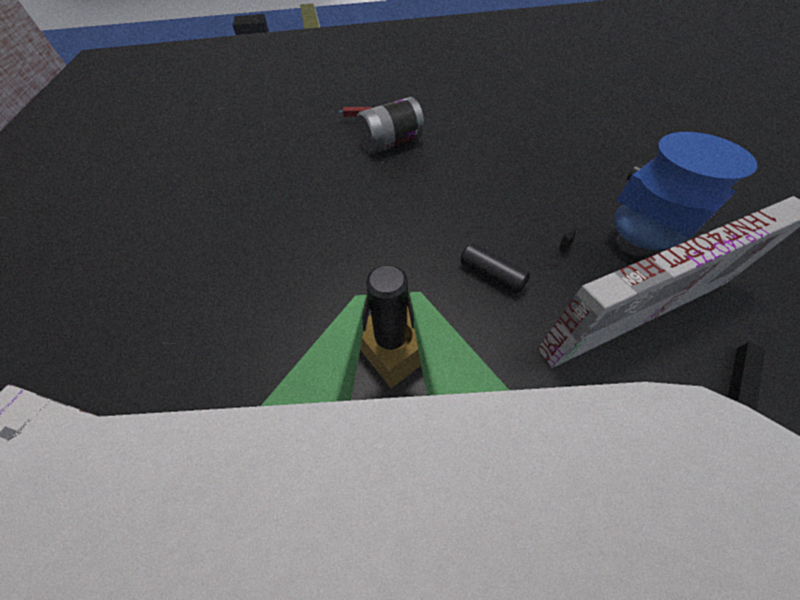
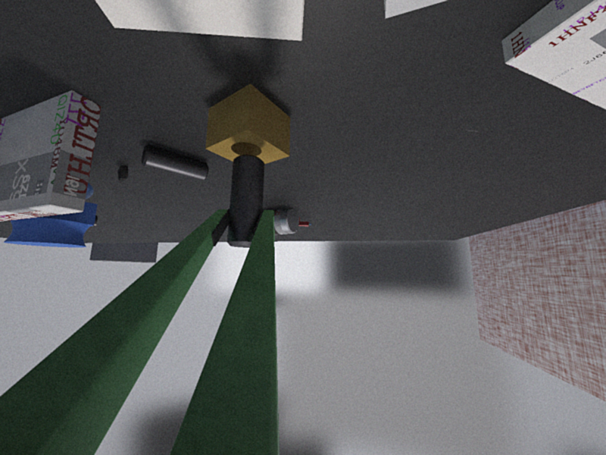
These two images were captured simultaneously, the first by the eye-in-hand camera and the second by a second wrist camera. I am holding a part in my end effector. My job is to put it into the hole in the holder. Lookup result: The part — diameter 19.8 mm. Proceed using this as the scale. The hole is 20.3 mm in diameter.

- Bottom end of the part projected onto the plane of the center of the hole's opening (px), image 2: [250, 144]
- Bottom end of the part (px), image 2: [249, 160]
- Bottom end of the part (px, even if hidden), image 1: [390, 336]
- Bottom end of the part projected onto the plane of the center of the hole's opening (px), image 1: [391, 344]
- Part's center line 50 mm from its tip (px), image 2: [244, 237]
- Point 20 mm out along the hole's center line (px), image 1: [396, 318]
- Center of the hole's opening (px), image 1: [397, 334]
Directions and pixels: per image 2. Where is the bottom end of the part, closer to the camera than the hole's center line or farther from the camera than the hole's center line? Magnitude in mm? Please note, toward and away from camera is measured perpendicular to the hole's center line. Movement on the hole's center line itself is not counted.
Closer, 7.7 mm
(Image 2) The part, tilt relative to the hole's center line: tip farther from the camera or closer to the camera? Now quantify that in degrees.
0 degrees
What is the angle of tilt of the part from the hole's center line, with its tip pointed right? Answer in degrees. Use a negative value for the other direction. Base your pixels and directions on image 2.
1
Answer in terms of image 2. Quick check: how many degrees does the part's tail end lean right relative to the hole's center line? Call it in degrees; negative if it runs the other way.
-1
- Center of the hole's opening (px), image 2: [246, 149]
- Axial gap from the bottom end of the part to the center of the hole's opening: 10.6 mm
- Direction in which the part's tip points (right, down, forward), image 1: [0.01, 0.58, 0.81]
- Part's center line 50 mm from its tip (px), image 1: [387, 285]
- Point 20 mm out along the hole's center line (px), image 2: [245, 178]
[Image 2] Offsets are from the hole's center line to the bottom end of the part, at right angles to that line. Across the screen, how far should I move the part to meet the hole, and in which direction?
2.1 mm to the left
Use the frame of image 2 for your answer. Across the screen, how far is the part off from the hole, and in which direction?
2.1 mm to the right
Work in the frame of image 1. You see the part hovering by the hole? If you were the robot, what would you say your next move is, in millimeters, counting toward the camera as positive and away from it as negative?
-6.9 mm
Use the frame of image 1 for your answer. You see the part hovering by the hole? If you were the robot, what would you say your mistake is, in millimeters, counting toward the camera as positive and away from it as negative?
+6.9 mm
